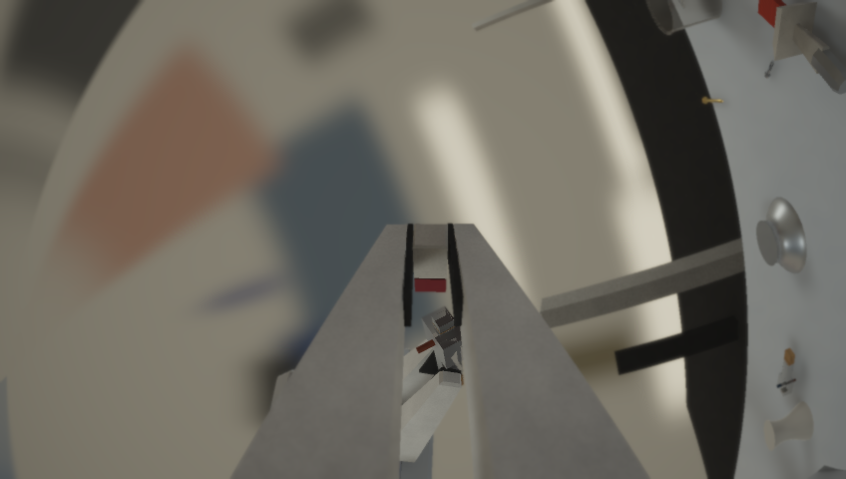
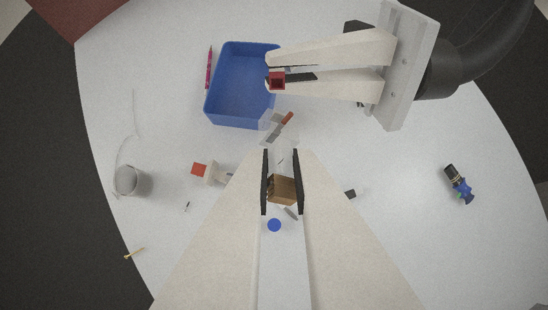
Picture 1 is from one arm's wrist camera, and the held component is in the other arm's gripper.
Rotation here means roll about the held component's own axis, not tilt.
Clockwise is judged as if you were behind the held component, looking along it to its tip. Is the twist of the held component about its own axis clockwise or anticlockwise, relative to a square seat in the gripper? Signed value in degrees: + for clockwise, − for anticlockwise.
31
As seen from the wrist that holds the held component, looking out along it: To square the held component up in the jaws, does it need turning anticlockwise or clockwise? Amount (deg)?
anticlockwise, 31 degrees
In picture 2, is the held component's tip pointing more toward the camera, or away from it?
away
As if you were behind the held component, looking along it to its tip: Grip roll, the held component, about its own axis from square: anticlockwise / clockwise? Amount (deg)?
clockwise, 31 degrees
